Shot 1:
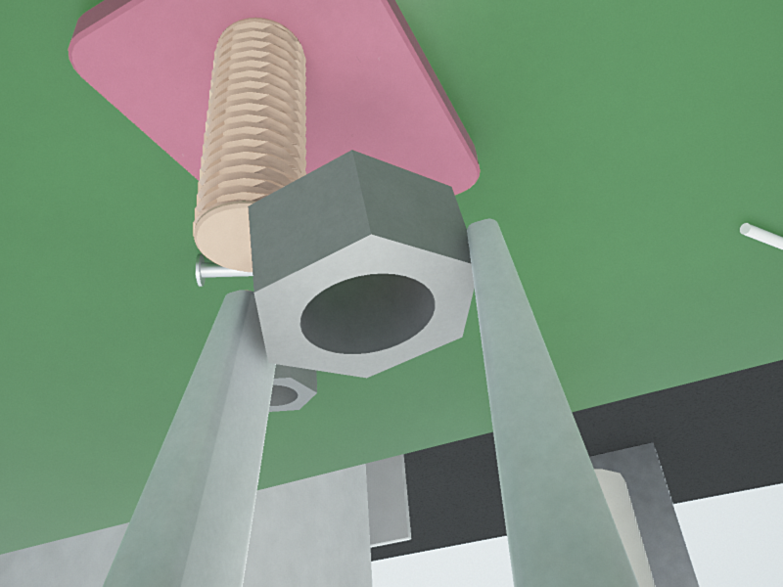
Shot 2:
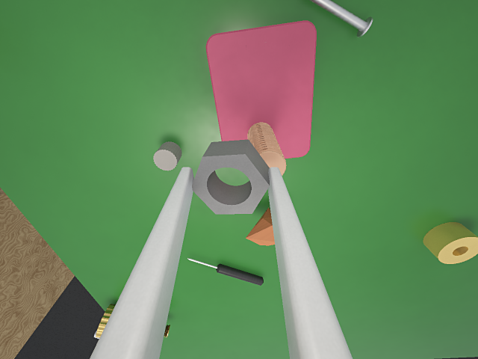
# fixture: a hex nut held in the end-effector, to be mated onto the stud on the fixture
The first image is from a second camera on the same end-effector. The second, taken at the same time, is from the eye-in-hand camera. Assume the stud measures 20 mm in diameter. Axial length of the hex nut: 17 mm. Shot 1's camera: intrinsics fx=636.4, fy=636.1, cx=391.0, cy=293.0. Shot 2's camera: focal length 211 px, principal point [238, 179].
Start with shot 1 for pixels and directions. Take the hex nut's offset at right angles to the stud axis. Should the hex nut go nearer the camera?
No
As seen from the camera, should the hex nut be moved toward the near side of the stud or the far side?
far
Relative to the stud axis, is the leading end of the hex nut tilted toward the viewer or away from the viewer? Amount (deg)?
away, 4°
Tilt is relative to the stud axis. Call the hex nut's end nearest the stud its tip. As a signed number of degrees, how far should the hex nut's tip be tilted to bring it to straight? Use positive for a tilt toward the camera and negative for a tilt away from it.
+4°
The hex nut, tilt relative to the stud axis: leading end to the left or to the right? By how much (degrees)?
left, 6°
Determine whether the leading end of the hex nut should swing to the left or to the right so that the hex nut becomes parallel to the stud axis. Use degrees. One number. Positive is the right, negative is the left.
6
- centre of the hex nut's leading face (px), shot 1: [352, 235]
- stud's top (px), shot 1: [250, 242]
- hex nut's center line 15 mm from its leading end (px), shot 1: [366, 306]
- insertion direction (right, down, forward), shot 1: [-0.08, -0.83, 0.56]
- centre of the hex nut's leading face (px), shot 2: [234, 169]
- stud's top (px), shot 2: [268, 167]
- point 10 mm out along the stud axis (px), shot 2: [271, 177]
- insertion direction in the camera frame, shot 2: [0.00, -0.52, 0.85]
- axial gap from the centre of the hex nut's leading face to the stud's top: 4.1 mm
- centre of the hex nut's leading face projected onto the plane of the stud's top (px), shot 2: [234, 165]
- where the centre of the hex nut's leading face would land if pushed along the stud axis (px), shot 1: [351, 216]
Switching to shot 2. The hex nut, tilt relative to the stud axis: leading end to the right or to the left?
right
